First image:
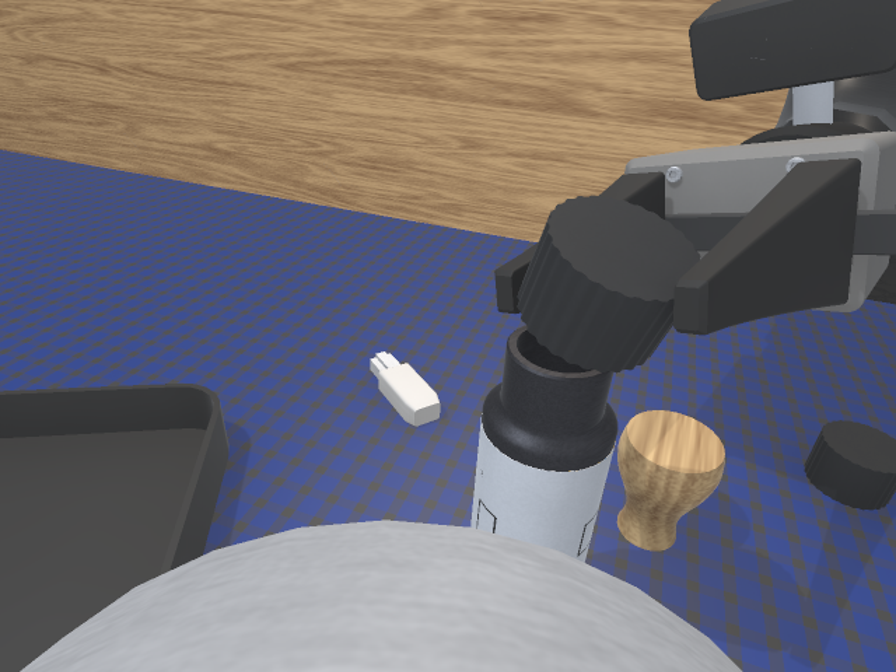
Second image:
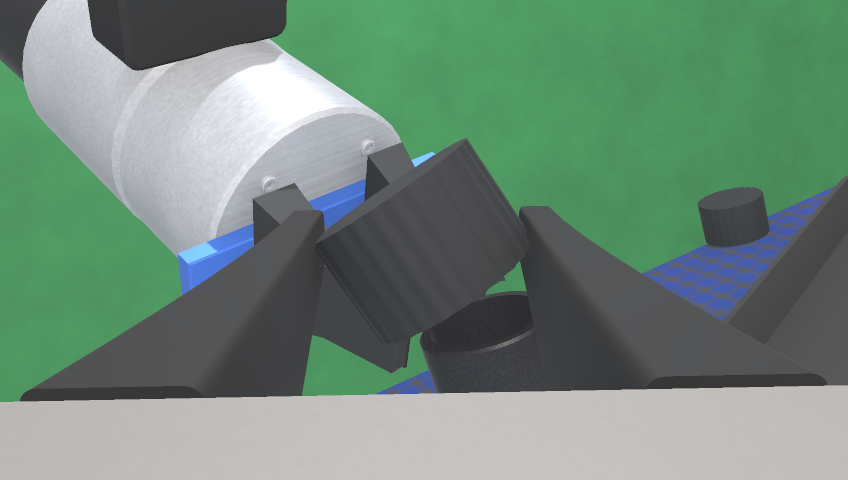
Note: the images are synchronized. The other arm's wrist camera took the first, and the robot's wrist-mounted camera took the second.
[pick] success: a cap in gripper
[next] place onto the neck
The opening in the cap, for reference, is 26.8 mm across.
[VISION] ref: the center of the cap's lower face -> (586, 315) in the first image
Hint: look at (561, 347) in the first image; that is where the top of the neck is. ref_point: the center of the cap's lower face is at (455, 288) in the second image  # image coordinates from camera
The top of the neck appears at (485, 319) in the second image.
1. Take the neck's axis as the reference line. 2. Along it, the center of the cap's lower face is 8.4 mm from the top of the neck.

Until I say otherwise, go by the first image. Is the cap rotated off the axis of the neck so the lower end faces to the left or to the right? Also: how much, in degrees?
Left, 13°

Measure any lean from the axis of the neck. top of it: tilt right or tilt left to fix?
left

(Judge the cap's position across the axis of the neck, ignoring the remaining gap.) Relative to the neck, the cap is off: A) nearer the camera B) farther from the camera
B

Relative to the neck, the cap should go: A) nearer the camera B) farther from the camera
A

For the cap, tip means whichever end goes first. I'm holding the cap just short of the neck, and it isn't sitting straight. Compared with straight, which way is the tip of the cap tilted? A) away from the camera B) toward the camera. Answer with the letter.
A

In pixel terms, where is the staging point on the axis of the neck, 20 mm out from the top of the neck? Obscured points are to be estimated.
(575, 267)

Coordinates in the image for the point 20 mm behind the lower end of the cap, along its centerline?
(624, 245)

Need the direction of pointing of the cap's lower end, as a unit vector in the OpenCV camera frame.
[-0.20, 0.66, 0.72]

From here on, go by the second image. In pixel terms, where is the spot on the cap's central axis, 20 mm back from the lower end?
(390, 193)

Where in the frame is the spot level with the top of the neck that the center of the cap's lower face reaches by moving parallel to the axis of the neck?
(468, 331)

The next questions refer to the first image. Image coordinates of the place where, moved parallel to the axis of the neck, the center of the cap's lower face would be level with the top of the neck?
(580, 347)
